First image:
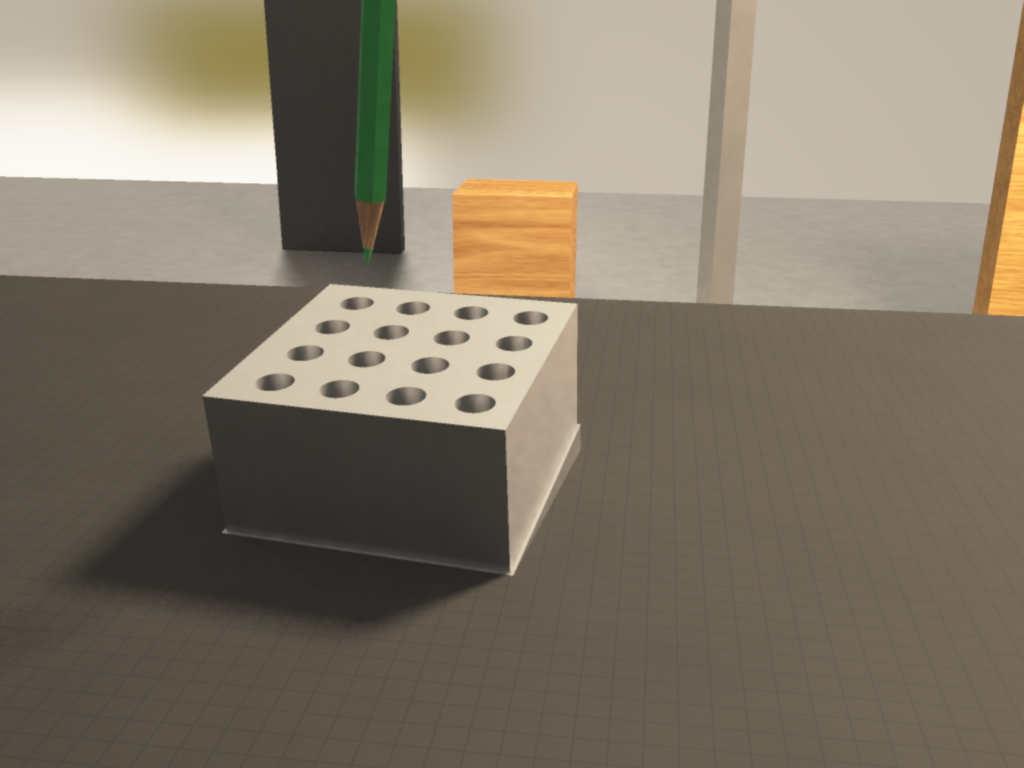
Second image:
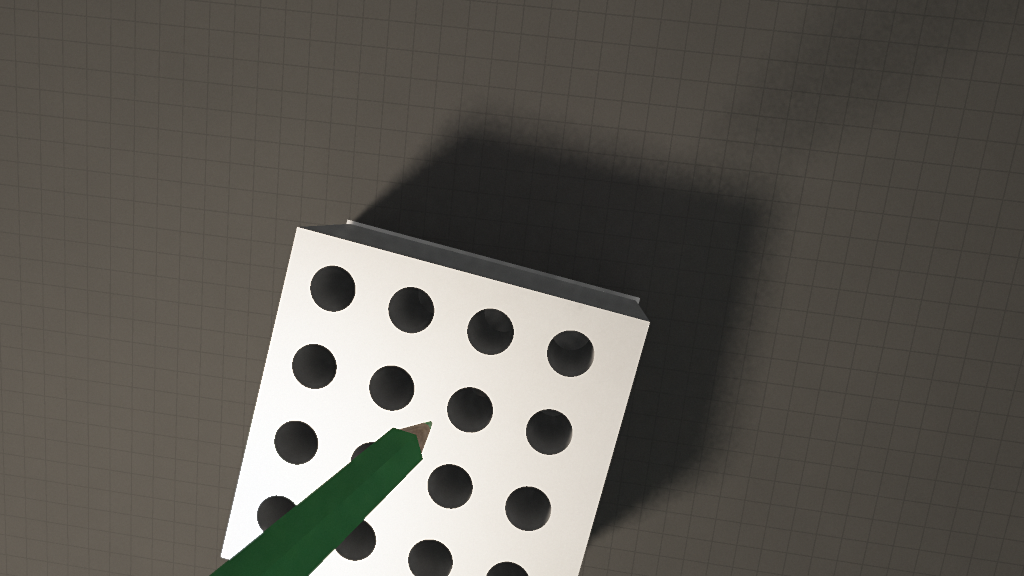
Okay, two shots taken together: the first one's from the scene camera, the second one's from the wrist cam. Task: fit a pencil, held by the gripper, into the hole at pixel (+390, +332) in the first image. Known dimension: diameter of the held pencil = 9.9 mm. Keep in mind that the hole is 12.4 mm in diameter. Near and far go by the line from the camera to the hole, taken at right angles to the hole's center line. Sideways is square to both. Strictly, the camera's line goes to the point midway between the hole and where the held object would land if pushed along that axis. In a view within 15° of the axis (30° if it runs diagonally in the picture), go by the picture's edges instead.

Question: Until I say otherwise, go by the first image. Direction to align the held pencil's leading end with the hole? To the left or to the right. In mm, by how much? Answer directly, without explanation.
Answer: Right, 5.5 mm
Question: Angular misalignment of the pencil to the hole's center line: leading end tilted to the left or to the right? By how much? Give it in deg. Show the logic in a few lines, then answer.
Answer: Leading end at [367, 262]
50 mm back along its center line: [374, 94]
If it were straight, that would be at [351, 94]
The difference has a component of 22.8 px to the right
At about 3.57 px/mm, that's 22.8 / 3.57 = 6.4 mm
Its back end leans asin(6.4 / 50) = 7° that way, so its leading end points to the left
So: Left, 7°
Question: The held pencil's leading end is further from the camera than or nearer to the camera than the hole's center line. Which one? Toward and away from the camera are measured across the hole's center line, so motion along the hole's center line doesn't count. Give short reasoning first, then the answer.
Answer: The first image: leading end at [367, 262], hole at [390, 332]
The second image: leading end at [430, 423], hole at [449, 486]
Let g be the gap along the axis, d the offset away from the first image's camera, and s the offset to the right in the first image
s ≈ -5.5 mm
In the first image it looks 21.7 mm out along the axis: 0.92 g + 0.4 d = 21.7
In the second image it looks -10.5 mm out along the axis: 0.36 g + 0.78 d + 0.51 s = -10.5
Solving: g = 34.9 mm, d = -26.0 mm
So: Nearer
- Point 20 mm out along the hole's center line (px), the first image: [386, 277]
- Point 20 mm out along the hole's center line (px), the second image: [437, 514]
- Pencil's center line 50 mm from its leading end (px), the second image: [335, 509]
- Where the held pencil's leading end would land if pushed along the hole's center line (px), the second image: [454, 388]
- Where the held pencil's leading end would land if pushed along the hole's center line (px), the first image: [377, 366]
